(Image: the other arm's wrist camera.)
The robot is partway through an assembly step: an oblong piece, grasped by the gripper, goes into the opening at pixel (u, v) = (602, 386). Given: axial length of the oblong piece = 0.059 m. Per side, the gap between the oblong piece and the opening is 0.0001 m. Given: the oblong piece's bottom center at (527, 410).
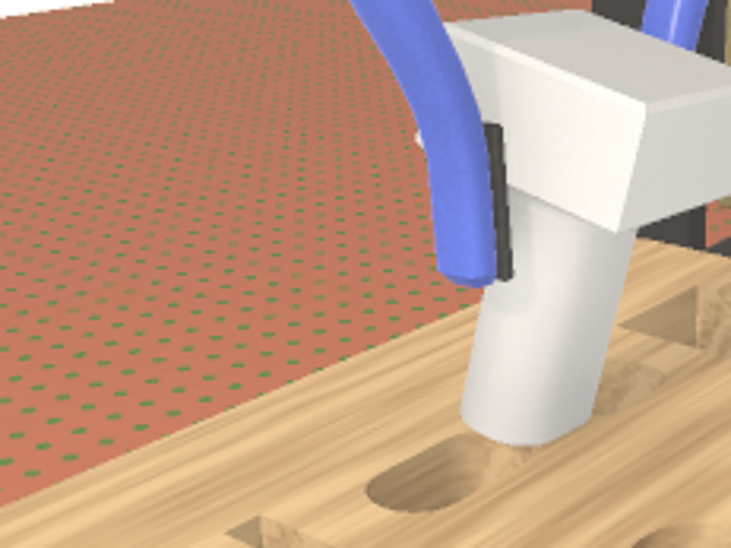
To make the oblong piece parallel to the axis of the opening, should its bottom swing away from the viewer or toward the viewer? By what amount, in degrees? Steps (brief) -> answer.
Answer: If it were straight, the oblong piece would be seen about 65° from end-on
It's seen about 62° from end-on
Its upper end leans 65 - 62 = 3° toward the viewer, so its bottom points away from the viewer
Answer: Toward, 3°

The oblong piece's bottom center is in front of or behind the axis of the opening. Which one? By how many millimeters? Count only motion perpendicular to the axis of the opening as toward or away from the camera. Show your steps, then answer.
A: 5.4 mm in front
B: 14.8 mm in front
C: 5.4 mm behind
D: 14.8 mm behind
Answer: Bottom at (527, 410), opening at (602, 386)
Gap along the axis ≈ 2.3 mm
Pushed straight in, it lands at (527, 423)
Its miss has a component of 36.8 px toward the viewer
Scale that way ≈ 2.49 px/mm
Offset = 36.8 / 2.49 = 14.8 mm
Answer: B

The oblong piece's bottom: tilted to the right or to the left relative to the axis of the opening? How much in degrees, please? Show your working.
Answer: Bottom at (527, 410)
50 mm back along its center line: (594, 113)
If it were straight, that would be at (522, 100)
The difference has a component of 72.3 px to the right
At about 6.86 px/mm, that's 72.3 / 6.86 = 10.5 mm
Its upper end leans asin(10.5 / 50) = 12° that way, so its bottom points to the left
Answer: Left, 12°

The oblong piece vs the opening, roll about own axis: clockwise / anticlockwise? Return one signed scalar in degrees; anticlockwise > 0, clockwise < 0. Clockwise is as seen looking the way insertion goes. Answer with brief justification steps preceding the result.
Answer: Across its bottom, its midline runs from (487, 389) to (567, 432)
Matched to the opening, that would run from (489, 389) to (566, 432)
So it's rolled about 3° anticlockwise
Answer: 3

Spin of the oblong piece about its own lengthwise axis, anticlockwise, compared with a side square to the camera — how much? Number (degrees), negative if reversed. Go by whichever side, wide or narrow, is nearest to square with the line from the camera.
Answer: -30
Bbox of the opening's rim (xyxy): [538, 359, 664, 415]
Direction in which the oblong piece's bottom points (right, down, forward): [-0.22, 0.86, 0.46]
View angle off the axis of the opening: 66°
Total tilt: 13°
